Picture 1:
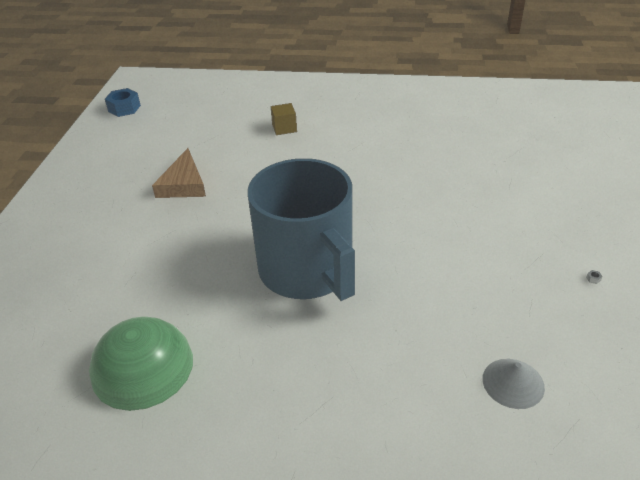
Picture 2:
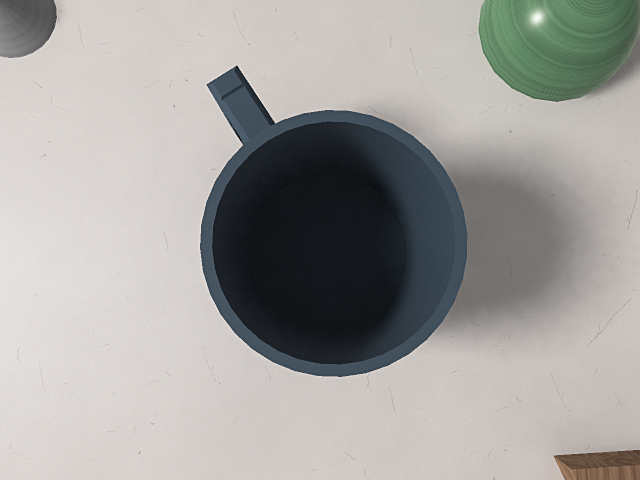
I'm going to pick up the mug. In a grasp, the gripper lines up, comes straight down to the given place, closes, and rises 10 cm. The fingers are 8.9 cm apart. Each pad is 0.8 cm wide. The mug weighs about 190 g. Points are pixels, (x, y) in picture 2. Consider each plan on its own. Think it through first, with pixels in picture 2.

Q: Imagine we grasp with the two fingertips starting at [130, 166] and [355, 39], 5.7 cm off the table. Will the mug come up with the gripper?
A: Way in: clear.
The fingers overlap it by 0.9 cm from their tips.
Width at the pads: 1.1 cm
Once gripped, the pads press on it head-on.
Weight: about 190 g
Center of mass: [321, 236], 5.2 cm horizontally from the middle of where it's gripped
The pads can hold that.
Answer: Yes.

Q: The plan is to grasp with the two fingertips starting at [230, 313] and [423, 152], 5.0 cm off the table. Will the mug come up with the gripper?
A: Way in: clear.
The fingers overlap it by 2.9 cm from their tips.
Width at the pads: 7.6 cm
Once gripped, the pads press on it head-on.
Weight: about 190 g
Center of mass: [321, 236], 0.2 cm horizontally from the middle of where it's gripped
The pads can hold that.
Answer: Yes.

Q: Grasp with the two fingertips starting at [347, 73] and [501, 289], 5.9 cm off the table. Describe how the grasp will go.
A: Way in: clear.
The fingers overlap it by 1.9 cm from their tips.
They meet a corner or a slope.
That's too steep for friction to hold.
Answer: It slips out as the fingers close.

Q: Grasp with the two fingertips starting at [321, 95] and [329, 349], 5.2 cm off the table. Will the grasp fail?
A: Way in: a finger hits the mug at [344, 368].
Answer: Yes.

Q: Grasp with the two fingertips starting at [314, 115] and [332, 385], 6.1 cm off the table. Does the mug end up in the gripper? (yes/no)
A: Way in: clear.
The fingers overlap it by 1.8 cm from their tips.
Width at the pads: 7.6 cm
Once gripped, the pads press on it head-on.
Weight: about 190 g
Center of mass: [321, 236], 0.6 cm horizontally from the middle of where it's gripped
The pads can hold that.
Answer: yes
